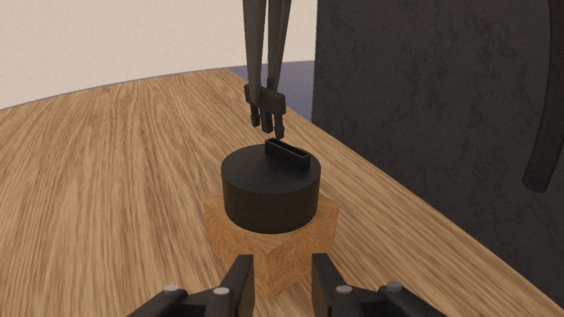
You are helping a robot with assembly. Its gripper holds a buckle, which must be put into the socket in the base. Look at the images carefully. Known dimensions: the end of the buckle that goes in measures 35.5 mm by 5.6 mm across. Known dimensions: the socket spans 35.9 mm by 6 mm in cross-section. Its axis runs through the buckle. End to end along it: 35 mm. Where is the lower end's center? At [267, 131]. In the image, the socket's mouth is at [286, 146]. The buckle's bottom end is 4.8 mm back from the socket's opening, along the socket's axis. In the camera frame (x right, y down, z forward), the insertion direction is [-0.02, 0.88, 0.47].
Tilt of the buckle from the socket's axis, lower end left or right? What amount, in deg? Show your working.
Lower end at [267, 131]
30 mm back along its center line: [263, 95]
If it were straight, that would be at [267, 93]
The difference has a component of 3.8 px left
At about 1.39 px/mm, that's 3.8 / 1.39 = 2.7 mm
Its upper end leans asin(2.7 / 30) = 5° that way, so its lower end points right
Answer: right, 5°
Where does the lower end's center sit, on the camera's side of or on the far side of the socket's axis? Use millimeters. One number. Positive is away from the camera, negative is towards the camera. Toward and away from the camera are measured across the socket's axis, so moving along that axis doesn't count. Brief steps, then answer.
Lower end at [267, 131], socket at [286, 146]
Gap along the axis ≈ 4.8 mm
Pushed straight in, it lands at [267, 137]
Its miss has a component of 9.2 px away from the camera
Scale that way ≈ 0.57 px/mm
Offset = 9.2 / 0.57 = 16.1 mm
Answer: 16.1
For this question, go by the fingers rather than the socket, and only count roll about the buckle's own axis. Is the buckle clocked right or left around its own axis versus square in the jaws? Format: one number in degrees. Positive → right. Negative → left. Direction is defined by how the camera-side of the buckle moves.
-3
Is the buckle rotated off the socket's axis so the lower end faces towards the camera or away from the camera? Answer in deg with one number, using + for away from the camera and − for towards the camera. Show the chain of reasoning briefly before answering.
If it were straight, the buckle would be seen about 67° from end-on
It's seen about 60° from end-on
Its upper end leans 67 - 60 = 7° towards the camera, so its lower end points away from the camera
Answer: 7
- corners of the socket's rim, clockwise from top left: [267, 140], [272, 137], [308, 153], [302, 156]
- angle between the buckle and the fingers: 12°
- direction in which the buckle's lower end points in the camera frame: [0.07, 0.82, 0.57]
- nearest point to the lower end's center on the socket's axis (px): [287, 140]
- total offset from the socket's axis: 21.6 mm
